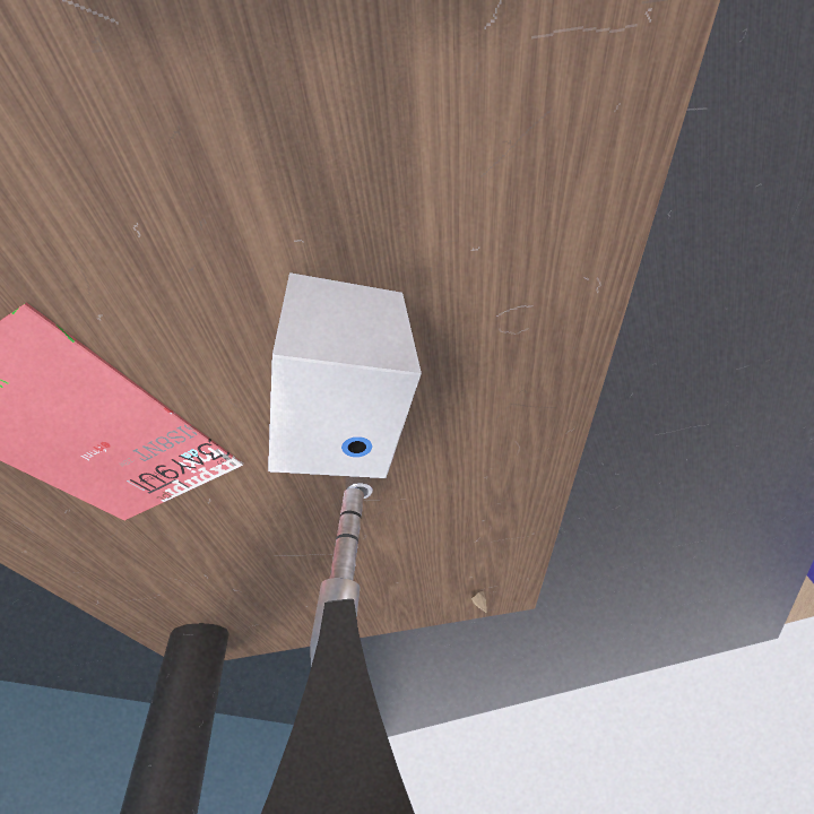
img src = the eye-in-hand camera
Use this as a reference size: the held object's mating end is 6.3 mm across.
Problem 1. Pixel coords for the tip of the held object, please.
(354, 491)

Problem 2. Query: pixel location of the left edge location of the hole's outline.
(347, 447)

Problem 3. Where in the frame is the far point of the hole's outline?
(357, 453)

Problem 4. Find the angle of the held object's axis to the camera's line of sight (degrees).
55.1

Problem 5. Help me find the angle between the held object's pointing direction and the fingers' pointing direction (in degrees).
8.3

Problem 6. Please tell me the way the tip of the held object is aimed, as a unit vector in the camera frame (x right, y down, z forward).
[0.03, -0.68, 0.73]

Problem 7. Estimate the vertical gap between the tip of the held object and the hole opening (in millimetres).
21.8

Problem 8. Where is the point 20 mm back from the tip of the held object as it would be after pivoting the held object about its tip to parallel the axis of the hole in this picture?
(356, 550)

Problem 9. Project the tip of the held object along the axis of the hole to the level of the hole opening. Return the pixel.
(352, 440)

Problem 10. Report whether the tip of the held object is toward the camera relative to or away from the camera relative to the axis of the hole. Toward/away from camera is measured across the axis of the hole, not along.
toward

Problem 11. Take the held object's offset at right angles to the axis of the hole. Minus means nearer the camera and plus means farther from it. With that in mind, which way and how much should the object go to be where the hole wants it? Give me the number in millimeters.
+3.5 mm

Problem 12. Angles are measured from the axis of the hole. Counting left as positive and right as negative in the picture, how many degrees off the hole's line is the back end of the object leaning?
8.3°

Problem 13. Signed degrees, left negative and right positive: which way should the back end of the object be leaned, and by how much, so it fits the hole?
+8.3°
